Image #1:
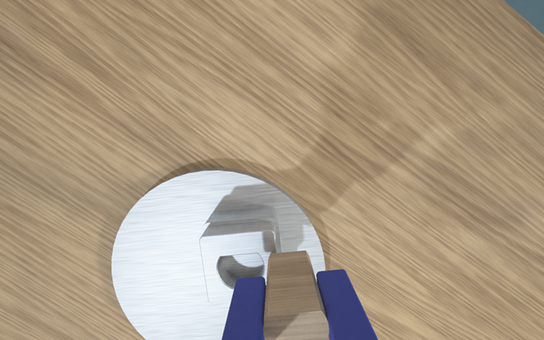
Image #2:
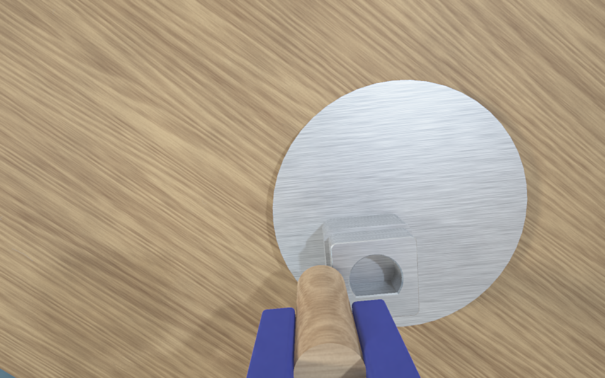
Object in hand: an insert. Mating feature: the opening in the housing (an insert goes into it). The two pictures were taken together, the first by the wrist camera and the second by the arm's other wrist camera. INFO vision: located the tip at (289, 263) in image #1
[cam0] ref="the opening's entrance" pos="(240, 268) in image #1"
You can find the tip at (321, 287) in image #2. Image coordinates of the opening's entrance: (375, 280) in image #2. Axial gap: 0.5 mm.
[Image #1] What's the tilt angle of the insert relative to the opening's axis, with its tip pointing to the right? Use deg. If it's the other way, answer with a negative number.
0.5
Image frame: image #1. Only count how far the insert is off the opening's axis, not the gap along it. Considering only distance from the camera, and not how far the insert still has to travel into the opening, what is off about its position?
It is too close to the camera
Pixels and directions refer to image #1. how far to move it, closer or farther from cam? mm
farther, 4.6 mm
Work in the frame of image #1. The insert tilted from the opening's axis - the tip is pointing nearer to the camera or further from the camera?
Further
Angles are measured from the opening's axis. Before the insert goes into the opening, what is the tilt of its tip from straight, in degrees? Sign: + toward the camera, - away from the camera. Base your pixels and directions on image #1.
-3.1°
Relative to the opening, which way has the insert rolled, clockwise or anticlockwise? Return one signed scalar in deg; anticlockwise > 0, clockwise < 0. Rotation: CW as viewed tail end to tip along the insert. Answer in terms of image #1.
0.3
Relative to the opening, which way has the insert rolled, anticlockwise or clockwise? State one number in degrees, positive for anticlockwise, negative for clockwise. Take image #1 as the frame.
0.3
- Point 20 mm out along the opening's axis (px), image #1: (234, 293)
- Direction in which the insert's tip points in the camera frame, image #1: [0.01, -0.12, 0.99]
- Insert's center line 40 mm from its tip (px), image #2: (328, 356)
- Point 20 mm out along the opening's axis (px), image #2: (388, 305)
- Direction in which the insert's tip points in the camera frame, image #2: [0.01, -0.22, 0.97]
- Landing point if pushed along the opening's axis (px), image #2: (321, 286)
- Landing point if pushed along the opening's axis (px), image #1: (289, 263)
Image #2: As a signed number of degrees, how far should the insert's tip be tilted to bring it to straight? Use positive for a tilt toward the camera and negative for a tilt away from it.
-3.0°
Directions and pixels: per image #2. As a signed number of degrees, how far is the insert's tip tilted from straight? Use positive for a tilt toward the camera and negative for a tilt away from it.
+3.0°
